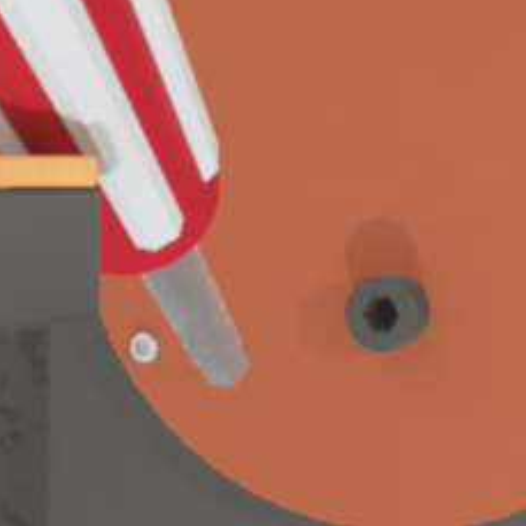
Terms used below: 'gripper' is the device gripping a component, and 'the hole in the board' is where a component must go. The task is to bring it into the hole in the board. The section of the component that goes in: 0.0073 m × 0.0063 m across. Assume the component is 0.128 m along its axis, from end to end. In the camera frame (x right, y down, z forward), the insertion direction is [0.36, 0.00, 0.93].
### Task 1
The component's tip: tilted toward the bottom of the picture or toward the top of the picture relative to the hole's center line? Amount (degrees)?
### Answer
18° down
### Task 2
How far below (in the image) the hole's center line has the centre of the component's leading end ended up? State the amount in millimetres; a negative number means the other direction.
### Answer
0.6
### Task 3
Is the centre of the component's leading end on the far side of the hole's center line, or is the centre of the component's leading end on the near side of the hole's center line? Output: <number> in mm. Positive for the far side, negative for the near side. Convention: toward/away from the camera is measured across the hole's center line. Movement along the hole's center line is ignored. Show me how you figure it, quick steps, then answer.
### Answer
Tip at (225,365), hole at (379,314)
Gap along the axis ≈ 74.6 mm
Pushed straight in, it lands at (386,315)
Its miss has a component of 6.4 px to the near side
Scale that way ≈ 4.75 px/mm
Offset = 6.4 / 4.75 = 1.3 mm
Final answer: -1.3
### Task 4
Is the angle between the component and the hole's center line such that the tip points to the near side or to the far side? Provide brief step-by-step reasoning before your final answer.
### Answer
Tip at (225,365)
50 mm back along its center line: (158,240)
If it were straight, that would be at (29,425)
The difference has a component of 144.9 px to the near side
At about 7.91 px/mm, that's 144.9 / 7.91 = 18.3 mm
Its rear end leans asin(18.3 / 50) = 21° that way, so its tip points to the far side
Final answer: Far side
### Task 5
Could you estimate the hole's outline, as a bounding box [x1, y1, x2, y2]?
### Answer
[362, 297, 397, 331]
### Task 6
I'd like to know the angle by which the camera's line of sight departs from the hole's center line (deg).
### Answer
19
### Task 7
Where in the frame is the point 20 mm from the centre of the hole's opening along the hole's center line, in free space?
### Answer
(345,324)
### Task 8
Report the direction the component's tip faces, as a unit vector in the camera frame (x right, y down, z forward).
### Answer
[0.08, 0.40, 0.91]
